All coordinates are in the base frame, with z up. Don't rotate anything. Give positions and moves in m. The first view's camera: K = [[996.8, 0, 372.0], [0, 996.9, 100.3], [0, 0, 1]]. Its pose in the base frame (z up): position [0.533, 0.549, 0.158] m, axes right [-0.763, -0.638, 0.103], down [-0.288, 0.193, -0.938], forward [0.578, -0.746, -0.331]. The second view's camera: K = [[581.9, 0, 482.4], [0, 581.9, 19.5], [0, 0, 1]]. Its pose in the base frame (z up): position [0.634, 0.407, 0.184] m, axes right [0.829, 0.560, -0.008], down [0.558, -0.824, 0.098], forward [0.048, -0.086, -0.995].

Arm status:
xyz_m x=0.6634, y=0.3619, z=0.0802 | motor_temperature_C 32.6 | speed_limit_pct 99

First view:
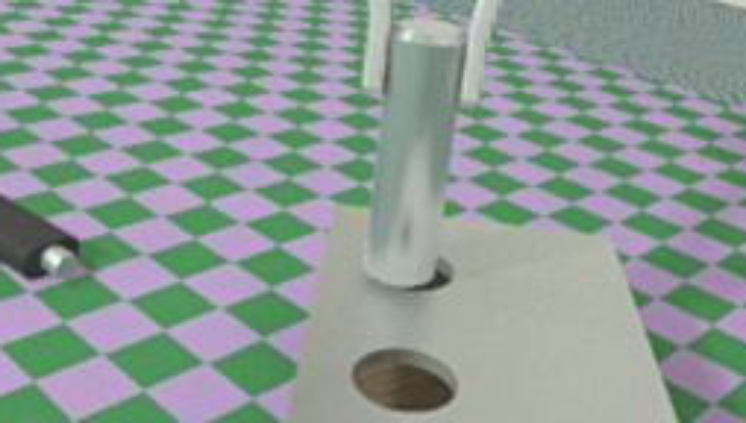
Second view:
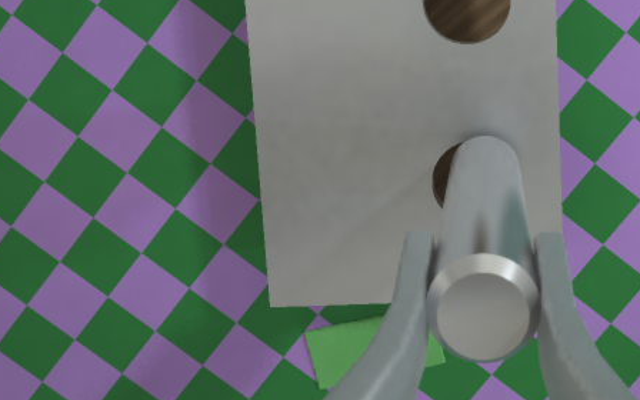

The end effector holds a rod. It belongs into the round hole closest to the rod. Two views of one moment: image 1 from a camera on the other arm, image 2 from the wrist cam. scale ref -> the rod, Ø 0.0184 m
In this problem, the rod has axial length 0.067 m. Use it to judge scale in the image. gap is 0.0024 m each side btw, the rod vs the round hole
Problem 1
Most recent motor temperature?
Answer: 32.6 C
